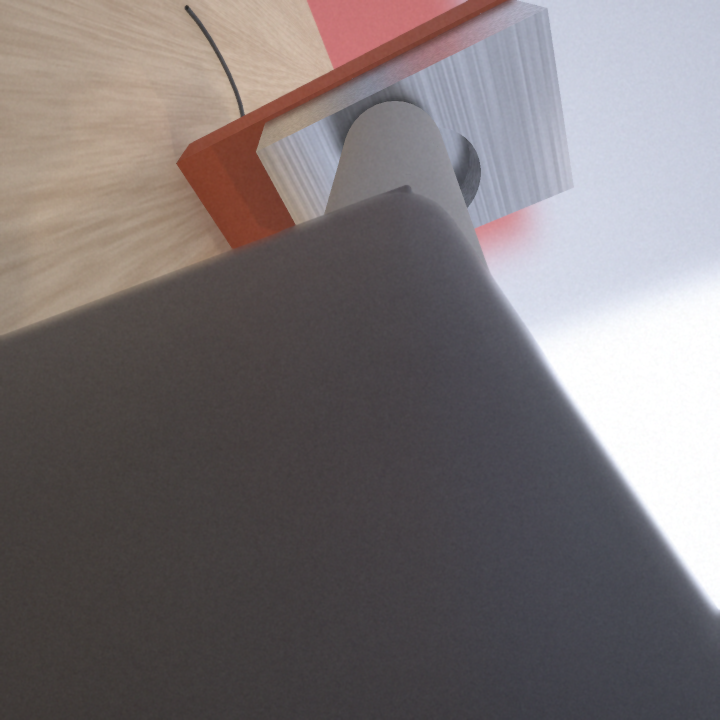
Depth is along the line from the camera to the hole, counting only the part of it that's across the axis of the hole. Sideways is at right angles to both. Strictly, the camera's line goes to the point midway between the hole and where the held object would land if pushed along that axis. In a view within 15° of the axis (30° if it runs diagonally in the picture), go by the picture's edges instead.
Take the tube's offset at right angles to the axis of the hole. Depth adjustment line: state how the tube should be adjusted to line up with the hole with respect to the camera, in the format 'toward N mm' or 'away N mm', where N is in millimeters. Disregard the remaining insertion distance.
away 16 mm

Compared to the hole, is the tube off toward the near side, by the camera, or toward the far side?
Toward the near side, 16 mm.

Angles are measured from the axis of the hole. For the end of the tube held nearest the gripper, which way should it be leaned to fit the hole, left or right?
right

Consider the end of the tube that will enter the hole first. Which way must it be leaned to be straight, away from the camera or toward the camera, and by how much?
Toward the camera, 5°

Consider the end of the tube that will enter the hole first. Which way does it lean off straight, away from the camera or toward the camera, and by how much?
Away from the camera, 5°

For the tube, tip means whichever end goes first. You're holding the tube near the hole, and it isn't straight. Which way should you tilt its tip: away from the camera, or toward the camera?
toward

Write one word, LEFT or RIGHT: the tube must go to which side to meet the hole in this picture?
RIGHT

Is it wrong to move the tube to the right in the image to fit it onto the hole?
No

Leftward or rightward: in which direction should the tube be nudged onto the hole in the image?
Rightward
